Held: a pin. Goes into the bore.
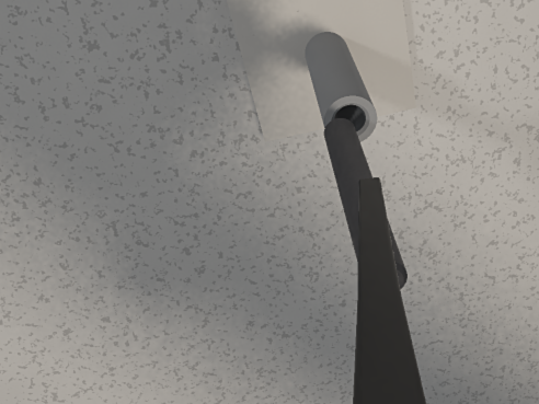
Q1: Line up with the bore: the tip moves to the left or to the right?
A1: right
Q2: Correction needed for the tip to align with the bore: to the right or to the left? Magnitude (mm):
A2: right, 4 mm
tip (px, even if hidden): (339, 131)
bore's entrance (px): (350, 120)
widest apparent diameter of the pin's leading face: 25 px
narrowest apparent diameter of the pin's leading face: 22 px
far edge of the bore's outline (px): (354, 134)
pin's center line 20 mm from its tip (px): (350, 166)
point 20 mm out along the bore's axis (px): (362, 154)
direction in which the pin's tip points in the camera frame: [-0.12, -0.51, 0.85]
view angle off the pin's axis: 28°
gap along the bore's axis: 4 mm
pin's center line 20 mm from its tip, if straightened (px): (350, 166)
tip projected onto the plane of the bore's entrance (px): (337, 124)
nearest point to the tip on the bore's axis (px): (353, 127)
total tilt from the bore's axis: 0°
